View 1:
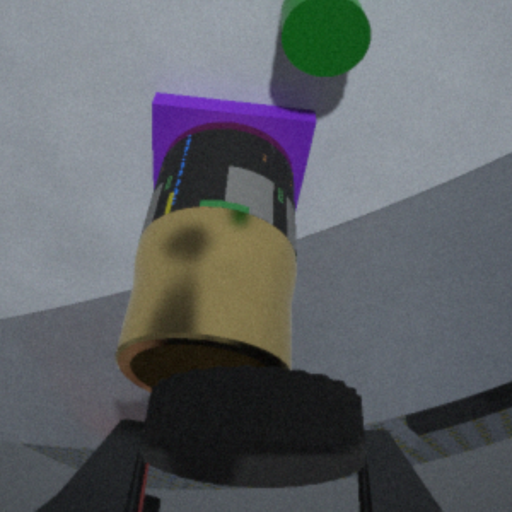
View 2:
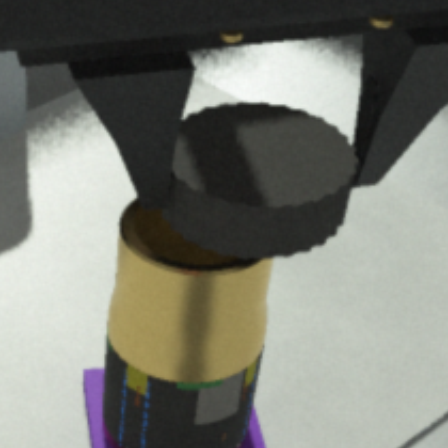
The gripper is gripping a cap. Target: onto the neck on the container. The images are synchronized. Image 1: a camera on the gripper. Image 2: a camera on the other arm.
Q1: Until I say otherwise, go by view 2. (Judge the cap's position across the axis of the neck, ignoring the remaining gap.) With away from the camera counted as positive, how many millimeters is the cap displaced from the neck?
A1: 2.9 mm
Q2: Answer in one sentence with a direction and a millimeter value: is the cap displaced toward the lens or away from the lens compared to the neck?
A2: It is displaced 2.9 mm away from the lens.
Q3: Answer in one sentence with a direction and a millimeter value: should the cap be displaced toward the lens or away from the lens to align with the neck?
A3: It should be displaced 2.9 mm toward the lens.
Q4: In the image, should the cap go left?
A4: Yes
